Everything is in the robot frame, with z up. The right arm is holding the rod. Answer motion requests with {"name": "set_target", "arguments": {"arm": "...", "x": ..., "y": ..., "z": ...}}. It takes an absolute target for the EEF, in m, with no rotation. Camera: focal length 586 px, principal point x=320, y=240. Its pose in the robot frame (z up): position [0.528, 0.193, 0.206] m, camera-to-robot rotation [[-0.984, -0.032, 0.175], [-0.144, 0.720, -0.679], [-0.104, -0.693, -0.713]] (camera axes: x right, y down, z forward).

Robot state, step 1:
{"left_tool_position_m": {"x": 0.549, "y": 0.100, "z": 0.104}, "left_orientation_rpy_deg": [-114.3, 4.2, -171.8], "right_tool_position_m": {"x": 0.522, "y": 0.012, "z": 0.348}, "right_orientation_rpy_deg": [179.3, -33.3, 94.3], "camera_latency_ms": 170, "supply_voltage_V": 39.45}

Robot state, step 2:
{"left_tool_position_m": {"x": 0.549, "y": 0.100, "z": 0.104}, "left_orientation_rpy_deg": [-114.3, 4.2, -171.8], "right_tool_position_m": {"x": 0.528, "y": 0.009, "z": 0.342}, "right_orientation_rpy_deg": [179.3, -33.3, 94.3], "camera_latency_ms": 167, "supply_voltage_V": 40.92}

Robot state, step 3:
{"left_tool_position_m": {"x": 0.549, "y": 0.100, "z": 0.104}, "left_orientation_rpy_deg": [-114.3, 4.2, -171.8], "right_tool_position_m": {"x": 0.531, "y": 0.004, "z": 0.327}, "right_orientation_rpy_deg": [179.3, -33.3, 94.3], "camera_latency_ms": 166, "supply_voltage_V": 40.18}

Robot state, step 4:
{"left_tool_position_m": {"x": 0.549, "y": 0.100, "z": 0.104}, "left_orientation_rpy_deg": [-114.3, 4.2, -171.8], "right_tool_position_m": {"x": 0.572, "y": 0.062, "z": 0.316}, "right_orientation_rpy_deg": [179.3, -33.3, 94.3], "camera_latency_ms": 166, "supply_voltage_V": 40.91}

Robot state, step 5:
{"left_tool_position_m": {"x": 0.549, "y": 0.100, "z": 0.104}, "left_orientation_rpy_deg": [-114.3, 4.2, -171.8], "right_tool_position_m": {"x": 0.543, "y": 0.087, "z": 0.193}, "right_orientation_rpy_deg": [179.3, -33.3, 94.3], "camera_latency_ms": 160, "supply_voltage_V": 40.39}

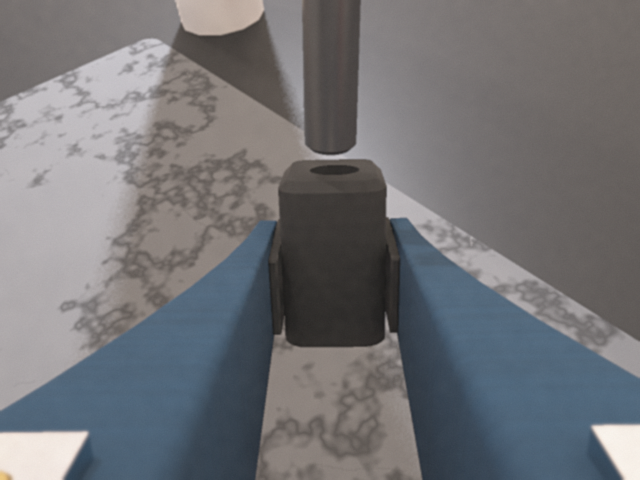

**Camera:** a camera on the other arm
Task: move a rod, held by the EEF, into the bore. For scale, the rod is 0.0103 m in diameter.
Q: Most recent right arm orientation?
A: [179.3, -33.3, 94.3]
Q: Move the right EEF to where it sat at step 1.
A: {"name": "set_target", "arguments": {"arm": "right", "x": 0.522, "y": 0.012, "z": 0.348}}
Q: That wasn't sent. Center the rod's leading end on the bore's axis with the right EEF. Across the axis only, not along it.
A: {"name": "set_target", "arguments": {"arm": "right", "x": 0.543, "y": 0.081, "z": 0.190}}
